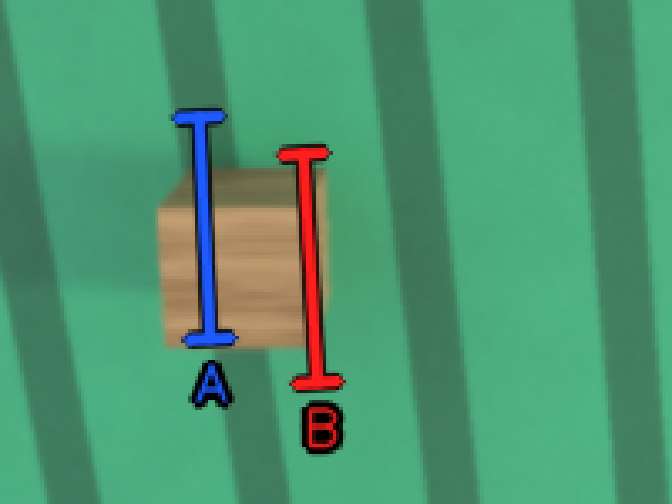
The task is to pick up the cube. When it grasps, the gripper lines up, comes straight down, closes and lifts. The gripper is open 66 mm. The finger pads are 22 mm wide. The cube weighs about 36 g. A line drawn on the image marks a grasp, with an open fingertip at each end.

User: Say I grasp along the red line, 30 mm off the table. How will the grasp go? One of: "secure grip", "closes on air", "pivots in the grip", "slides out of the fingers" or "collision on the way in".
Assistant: secure grip
